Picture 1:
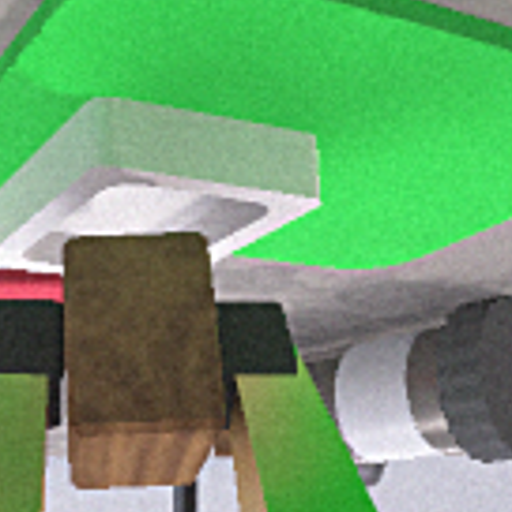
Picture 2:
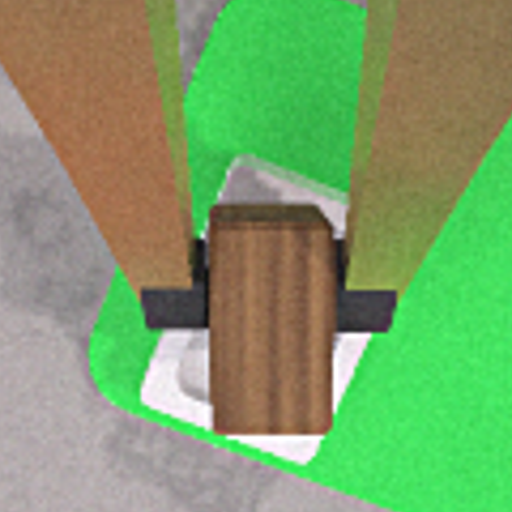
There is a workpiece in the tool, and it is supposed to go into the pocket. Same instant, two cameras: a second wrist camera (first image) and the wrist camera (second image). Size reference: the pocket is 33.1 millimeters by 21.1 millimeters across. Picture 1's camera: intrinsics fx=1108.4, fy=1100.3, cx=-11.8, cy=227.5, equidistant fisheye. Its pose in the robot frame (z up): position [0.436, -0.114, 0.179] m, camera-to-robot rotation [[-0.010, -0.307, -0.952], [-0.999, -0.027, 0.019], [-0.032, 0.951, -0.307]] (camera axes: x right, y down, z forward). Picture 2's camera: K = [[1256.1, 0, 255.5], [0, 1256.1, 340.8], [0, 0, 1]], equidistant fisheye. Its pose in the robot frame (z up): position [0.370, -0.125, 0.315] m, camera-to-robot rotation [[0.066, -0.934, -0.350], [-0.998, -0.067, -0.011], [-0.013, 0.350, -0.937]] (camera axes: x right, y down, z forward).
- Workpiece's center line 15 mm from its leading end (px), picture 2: [269, 321]
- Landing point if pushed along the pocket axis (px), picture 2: [264, 283]

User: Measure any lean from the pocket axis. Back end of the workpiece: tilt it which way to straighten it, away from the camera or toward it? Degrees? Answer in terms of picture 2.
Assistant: Away from the camera, 8°

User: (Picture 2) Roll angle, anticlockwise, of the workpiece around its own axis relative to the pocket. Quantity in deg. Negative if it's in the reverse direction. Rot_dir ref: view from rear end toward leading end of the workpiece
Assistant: 22

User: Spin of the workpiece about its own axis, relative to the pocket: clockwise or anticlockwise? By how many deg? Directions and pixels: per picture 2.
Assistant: 22 degrees anticlockwise

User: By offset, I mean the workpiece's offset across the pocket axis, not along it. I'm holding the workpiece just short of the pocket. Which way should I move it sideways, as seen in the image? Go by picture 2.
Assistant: Right.
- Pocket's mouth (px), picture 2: [273, 320]

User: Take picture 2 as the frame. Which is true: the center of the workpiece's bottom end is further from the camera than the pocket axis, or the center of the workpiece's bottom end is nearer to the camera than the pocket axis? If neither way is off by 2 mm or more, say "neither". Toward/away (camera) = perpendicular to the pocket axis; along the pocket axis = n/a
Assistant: Nearer
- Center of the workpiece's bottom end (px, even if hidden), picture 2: [264, 299]
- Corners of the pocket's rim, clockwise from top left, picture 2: [250, 194], [383, 247], [295, 438], [168, 389]
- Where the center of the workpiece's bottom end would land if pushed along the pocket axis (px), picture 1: [128, 220]
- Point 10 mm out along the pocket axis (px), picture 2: [273, 343]
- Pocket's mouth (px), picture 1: [138, 235]
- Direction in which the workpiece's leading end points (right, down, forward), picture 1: [-0.02, -0.90, 0.43]
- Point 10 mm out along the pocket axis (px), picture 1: [138, 314]
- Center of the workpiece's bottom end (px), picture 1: [129, 280]

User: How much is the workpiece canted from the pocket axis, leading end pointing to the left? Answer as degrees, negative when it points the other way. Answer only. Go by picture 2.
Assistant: 3
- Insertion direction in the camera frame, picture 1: [0.03, -0.95, 0.31]

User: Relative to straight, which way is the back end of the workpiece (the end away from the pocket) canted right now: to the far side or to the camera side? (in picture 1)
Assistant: Camera side
